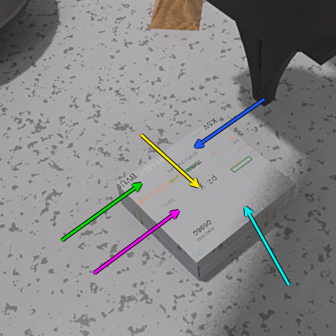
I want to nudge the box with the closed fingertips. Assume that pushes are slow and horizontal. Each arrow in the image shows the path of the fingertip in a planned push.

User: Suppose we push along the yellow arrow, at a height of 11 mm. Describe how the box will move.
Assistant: It slides along with almost no turn.
